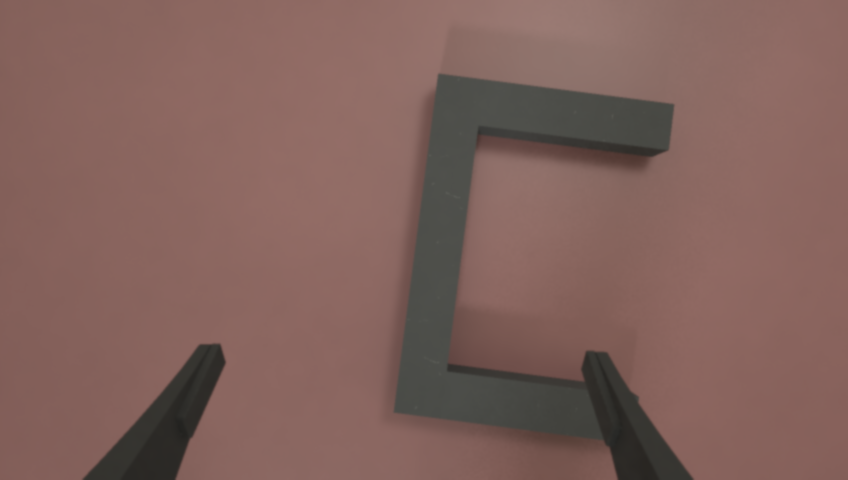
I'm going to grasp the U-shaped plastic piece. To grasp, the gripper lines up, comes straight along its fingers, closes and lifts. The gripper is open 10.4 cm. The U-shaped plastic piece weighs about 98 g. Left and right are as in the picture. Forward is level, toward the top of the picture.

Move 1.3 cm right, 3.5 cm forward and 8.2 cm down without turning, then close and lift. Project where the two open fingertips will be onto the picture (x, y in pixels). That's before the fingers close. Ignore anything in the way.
(325, 237) and (553, 241)

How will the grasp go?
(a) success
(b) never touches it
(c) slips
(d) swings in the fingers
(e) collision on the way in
a
